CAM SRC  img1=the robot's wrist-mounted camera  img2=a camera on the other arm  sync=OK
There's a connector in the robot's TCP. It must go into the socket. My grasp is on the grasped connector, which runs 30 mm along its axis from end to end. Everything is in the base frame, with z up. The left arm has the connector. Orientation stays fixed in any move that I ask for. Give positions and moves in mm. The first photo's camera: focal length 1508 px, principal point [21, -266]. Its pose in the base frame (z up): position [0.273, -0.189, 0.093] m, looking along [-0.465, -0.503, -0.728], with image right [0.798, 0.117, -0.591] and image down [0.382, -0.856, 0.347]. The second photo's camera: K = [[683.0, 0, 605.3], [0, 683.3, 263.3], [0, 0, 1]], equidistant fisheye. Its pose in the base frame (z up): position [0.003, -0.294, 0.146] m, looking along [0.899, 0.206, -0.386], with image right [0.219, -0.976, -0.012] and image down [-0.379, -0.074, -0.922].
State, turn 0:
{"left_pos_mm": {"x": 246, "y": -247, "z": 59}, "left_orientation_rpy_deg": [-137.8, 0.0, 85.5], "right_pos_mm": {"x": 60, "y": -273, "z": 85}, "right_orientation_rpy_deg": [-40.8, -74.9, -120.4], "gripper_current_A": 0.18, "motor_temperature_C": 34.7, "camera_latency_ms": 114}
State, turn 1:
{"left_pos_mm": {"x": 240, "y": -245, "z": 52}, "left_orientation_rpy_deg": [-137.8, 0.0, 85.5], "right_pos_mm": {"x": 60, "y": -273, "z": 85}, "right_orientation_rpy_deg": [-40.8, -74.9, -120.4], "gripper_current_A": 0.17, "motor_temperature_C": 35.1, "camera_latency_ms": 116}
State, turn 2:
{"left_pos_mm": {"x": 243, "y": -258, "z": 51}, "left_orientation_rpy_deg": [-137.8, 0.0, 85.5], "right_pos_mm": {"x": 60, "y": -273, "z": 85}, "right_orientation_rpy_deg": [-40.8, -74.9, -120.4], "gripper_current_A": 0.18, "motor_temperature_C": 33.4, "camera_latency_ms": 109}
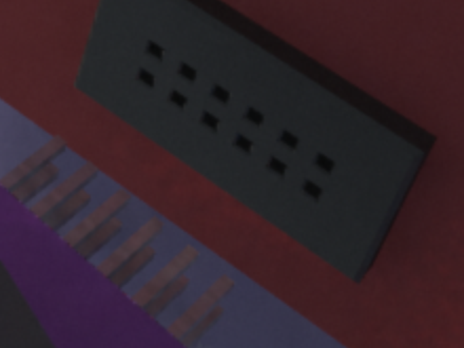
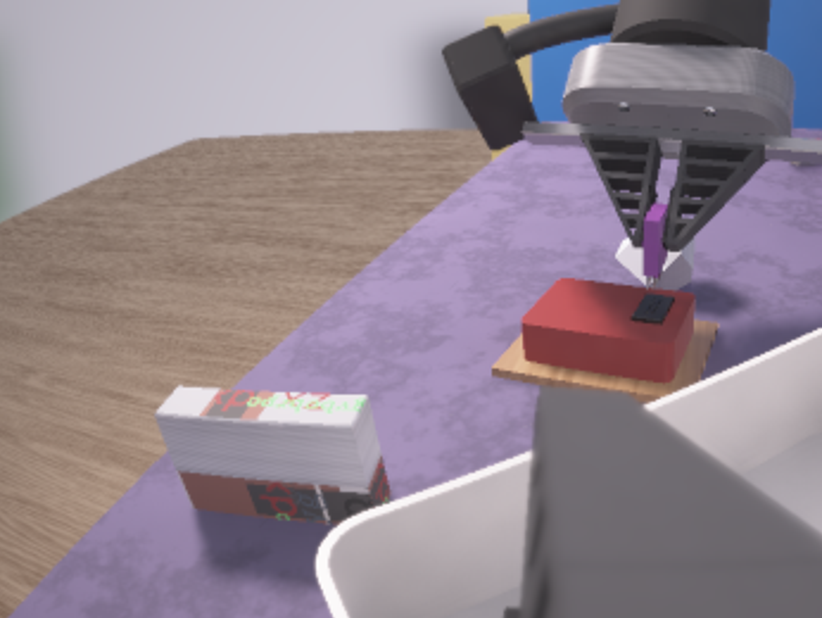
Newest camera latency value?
109 ms
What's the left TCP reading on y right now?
-258 mm
